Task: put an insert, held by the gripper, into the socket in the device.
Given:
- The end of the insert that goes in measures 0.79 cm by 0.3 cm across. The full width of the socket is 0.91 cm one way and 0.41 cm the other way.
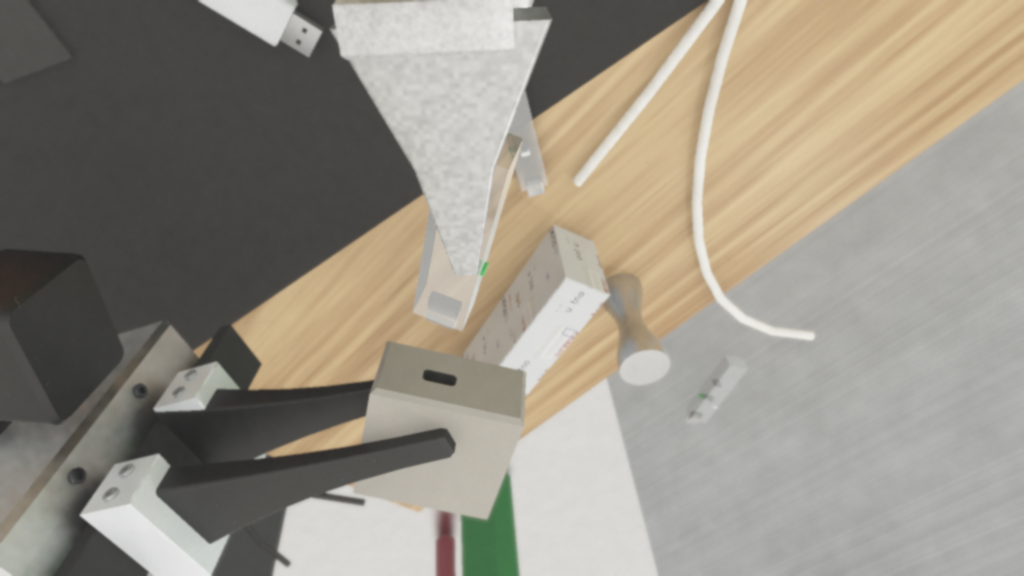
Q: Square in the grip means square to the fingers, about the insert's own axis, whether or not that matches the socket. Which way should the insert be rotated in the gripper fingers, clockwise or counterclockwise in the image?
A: Counterclockwise
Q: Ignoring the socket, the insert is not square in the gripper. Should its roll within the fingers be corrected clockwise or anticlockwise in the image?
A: Anticlockwise
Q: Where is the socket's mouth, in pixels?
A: [439, 377]
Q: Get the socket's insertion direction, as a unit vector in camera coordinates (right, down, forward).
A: [-0.25, 0.78, 0.58]
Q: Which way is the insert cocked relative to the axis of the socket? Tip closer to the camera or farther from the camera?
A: farther
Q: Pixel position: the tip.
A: [441, 320]
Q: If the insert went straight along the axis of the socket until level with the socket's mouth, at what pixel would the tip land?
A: [426, 379]
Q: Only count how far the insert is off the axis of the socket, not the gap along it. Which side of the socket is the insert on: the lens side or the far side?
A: the lens side
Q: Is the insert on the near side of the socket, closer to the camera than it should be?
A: Yes
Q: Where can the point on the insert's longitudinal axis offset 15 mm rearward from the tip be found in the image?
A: [449, 285]
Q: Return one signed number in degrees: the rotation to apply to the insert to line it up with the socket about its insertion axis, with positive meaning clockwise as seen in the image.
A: -10
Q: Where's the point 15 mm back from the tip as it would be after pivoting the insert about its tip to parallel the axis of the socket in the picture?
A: [452, 272]
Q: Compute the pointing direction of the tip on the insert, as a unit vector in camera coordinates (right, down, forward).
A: [-0.21, 0.57, 0.79]
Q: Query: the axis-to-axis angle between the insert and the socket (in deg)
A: 17°
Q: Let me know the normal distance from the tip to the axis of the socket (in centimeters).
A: 0.38 cm
